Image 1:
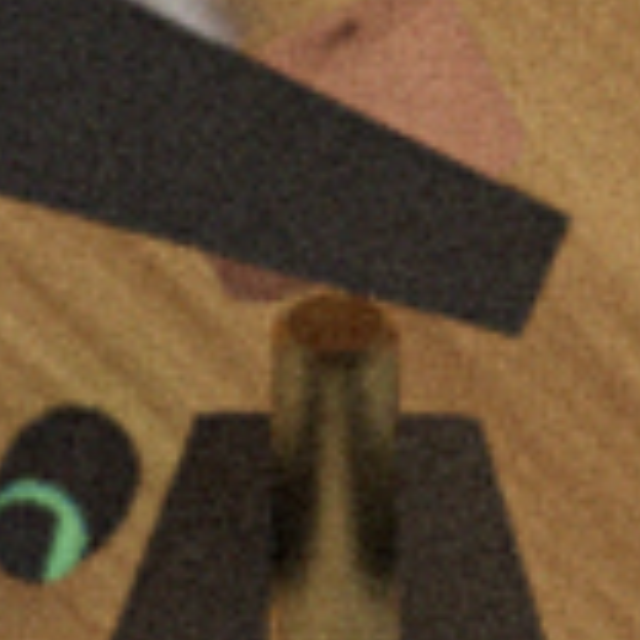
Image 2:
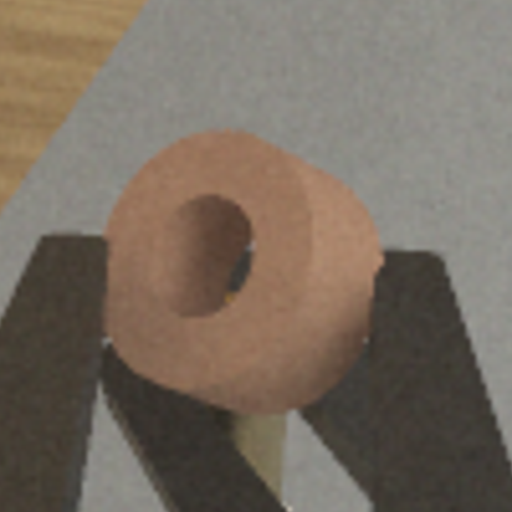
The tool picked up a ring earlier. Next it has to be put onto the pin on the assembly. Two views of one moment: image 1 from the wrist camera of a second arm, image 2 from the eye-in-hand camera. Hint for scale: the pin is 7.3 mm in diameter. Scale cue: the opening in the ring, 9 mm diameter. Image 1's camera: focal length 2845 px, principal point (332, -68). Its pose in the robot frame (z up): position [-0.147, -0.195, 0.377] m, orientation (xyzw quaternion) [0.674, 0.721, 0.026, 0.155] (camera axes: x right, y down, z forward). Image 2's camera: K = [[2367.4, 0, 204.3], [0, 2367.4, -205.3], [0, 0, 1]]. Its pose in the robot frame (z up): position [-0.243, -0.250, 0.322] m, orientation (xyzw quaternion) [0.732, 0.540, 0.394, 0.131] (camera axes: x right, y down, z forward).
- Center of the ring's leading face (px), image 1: (377, 217)
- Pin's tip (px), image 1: (335, 321)
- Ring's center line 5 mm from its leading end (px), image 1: (334, 138)
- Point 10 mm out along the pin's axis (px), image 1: (335, 170)
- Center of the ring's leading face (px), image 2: (276, 289)
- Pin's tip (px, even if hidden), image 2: (243, 333)
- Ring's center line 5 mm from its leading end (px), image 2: (239, 272)
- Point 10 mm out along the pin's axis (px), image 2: (244, 286)
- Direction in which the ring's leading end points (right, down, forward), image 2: [0.56, 0.39, 0.73]
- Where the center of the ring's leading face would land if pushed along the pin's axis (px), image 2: (275, 325)
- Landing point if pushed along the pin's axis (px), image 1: (376, 331)
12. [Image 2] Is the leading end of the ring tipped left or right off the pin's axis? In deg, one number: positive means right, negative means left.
33
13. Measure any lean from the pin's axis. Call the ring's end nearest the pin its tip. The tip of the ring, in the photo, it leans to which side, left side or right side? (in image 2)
right
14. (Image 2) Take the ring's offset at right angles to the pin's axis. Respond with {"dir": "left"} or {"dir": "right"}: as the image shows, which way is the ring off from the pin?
{"dir": "right"}
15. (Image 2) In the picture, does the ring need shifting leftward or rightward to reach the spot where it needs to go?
It needs shifting leftward.
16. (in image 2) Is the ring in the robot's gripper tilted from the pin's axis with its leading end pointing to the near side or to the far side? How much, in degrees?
Far side, 6 degrees
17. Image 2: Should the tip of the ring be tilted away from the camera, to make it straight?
No
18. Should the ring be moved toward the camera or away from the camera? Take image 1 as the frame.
away from the camera
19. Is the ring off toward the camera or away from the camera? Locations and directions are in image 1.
toward the camera
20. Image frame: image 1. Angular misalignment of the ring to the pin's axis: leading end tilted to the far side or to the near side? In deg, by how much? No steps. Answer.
Near side, 19 degrees
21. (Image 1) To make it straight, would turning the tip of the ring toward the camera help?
No
